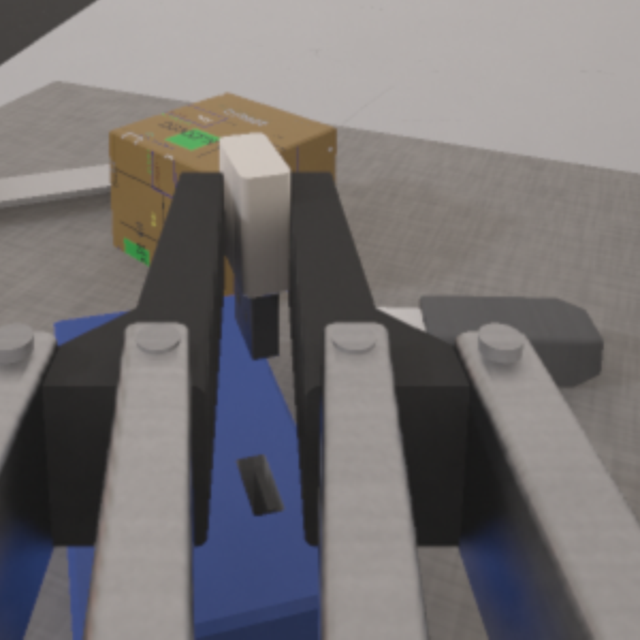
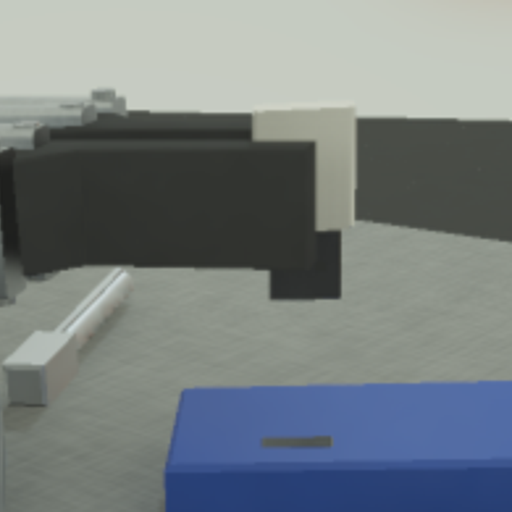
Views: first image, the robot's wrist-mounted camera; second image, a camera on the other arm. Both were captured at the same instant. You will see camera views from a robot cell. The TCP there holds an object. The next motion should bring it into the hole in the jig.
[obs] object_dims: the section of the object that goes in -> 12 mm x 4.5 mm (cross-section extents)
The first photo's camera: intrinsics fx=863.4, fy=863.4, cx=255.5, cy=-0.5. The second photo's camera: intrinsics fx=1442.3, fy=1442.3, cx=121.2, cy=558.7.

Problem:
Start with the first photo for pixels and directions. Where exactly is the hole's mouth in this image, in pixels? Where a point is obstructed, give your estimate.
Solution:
(259, 484)

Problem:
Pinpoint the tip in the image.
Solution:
(256, 336)

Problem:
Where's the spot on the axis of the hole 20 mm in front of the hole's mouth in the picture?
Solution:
(259, 378)

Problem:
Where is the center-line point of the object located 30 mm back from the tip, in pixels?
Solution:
(253, 162)

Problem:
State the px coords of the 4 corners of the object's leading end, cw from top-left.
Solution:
(234, 318), (260, 313), (280, 356), (252, 362)

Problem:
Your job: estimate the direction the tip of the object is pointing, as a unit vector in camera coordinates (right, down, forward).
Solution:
[0.02, 0.97, 0.23]

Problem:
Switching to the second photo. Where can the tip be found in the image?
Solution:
(305, 297)

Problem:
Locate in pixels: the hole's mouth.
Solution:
(296, 442)

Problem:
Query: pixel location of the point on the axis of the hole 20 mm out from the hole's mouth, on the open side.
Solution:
(295, 333)

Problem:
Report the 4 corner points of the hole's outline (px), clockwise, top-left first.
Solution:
(261, 437), (332, 436), (333, 447), (260, 448)

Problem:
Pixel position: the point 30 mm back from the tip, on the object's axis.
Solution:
(304, 114)

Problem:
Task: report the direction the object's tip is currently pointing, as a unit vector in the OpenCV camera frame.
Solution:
[0.06, 0.91, 0.42]

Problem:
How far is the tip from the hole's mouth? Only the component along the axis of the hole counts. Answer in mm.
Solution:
26 mm

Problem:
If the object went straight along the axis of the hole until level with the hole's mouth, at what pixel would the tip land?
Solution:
(306, 441)

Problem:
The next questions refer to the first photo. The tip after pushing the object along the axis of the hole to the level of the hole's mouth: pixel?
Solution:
(256, 476)

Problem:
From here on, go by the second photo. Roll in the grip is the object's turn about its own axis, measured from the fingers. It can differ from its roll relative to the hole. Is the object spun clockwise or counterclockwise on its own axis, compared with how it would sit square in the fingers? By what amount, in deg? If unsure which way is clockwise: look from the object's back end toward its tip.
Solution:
counterclockwise, 15°

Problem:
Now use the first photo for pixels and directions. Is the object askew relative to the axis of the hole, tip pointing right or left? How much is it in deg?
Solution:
right, 1°

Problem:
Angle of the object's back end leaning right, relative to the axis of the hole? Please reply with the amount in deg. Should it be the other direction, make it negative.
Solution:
-1
